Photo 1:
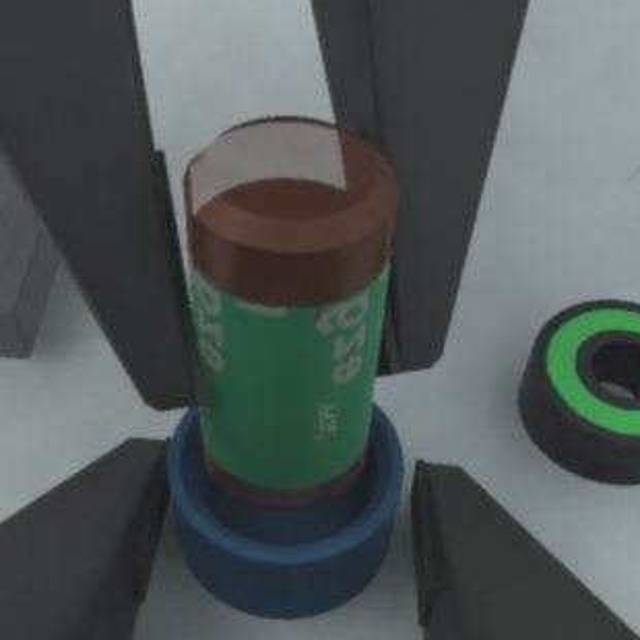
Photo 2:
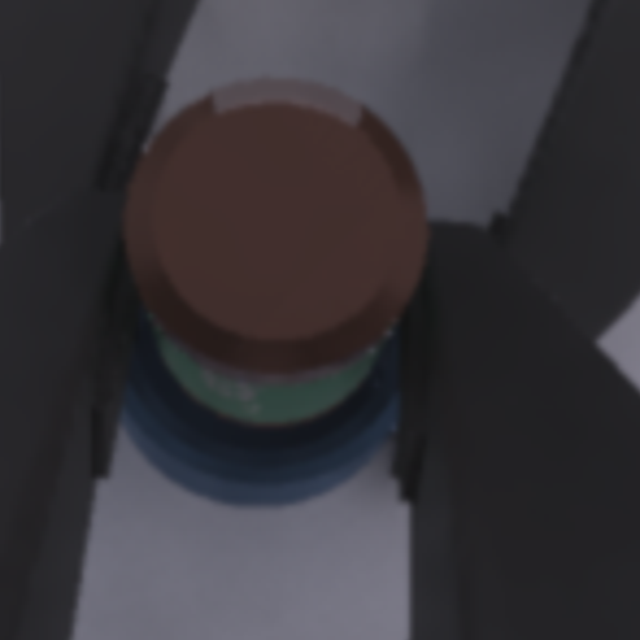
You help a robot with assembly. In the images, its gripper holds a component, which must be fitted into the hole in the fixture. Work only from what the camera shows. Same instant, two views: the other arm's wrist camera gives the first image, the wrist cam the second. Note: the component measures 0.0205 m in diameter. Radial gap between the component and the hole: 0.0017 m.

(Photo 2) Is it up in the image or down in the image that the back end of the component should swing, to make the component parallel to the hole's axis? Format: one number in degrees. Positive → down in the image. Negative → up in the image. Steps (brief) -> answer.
Lower end at (269, 315)
30 mm back along its center line: (274, 253)
If it were straight, that would be at (287, 218)
The difference has a component of 34.2 px down in the image
At about 13.02 px/mm, that's 34.2 / 13.02 = 2.6 mm
Its back end leans asin(2.6 / 30) = 5° that way, so its lower end points up in the image
Final answer: -5

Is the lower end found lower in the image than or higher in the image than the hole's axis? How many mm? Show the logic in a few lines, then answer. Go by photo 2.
Lower end at (269, 315), hole at (265, 318)
Gap along the axis ≈ 0.9 mm
Pushed straight in, it lands at (269, 318)
Its miss has a component of 0.5 px up in the image
Scale that way ≈ 10.67 px/mm
Offset = 0.5 / 10.67 = 0.0 mm
Final answer: 0.0 mm
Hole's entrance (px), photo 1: (286, 459)
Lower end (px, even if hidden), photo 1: (284, 456)
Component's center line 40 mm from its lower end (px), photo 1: (290, 189)
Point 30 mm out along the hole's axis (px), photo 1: (290, 295)
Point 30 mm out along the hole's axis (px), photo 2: (282, 222)
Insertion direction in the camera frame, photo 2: [-0.08, 0.24, 0.97]
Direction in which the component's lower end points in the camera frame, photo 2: [-0.05, 0.16, 0.99]
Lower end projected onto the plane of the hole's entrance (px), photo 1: (284, 460)
